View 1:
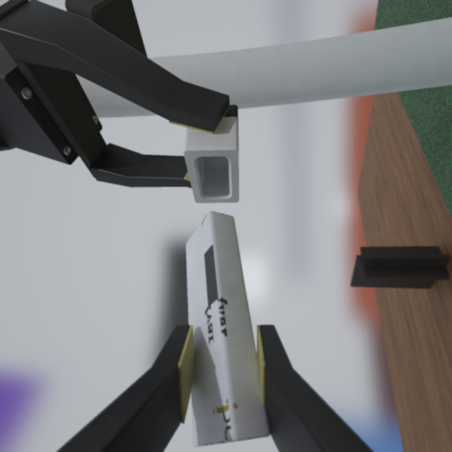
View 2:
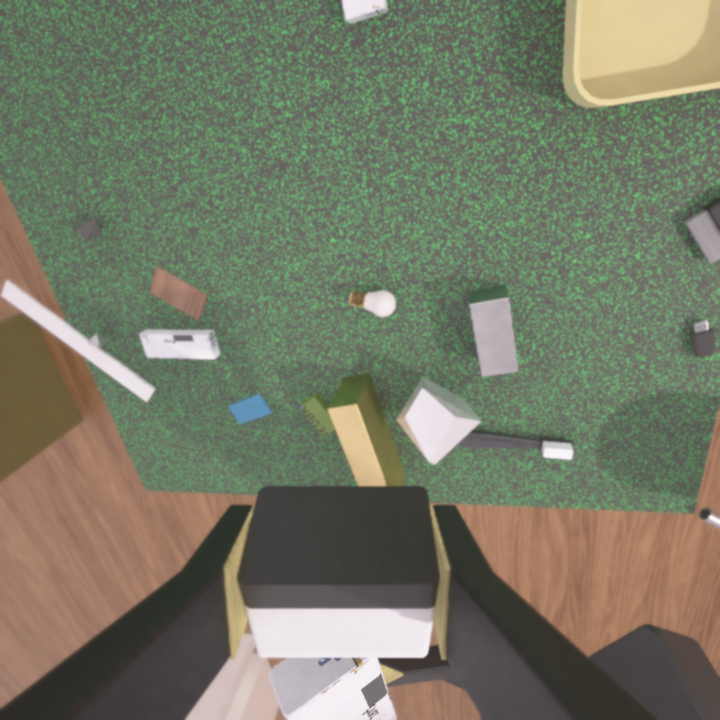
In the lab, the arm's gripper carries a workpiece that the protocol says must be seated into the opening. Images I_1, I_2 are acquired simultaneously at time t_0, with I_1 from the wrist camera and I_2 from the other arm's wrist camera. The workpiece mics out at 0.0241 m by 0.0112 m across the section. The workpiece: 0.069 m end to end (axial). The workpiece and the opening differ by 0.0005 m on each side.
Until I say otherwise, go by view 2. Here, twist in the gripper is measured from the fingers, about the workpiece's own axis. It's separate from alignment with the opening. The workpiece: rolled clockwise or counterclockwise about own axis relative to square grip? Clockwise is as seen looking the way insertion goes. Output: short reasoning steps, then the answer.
Across its tip, its midline runs from (276, 693) to (363, 632)
Square in the fingers, that would run from (273, 664) to (370, 658)
So it's rolled about 30° clockwise
Final answer: clockwise
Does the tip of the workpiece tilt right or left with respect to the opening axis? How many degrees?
left, 8 deg
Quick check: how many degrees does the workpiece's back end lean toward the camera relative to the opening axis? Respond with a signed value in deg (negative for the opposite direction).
-6
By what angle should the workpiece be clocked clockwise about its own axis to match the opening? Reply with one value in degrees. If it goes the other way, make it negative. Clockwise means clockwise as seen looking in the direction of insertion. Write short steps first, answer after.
Across its tip, its midline runs from (276, 693) to (363, 632)
Matched to the opening, that would run from (273, 664) to (370, 659)
So it's rolled about 31° clockwise
Final answer: -31
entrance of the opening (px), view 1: (214, 179)
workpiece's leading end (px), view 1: (208, 231)
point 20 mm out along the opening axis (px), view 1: (212, 220)
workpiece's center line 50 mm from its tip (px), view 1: (221, 364)
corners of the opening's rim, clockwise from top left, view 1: (195, 158), (227, 158), (229, 197), (203, 197)
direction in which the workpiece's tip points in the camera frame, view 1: [-0.12, -0.80, 0.59]
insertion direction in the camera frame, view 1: [0.00, -0.87, 0.49]
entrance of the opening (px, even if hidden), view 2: (344, 604)
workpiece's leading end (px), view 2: (321, 661)
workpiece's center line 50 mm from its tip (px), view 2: (351, 712)
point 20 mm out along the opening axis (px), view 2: (346, 649)
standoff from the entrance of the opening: 21.5 mm
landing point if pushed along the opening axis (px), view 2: (316, 614)
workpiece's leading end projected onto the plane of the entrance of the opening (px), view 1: (210, 188)
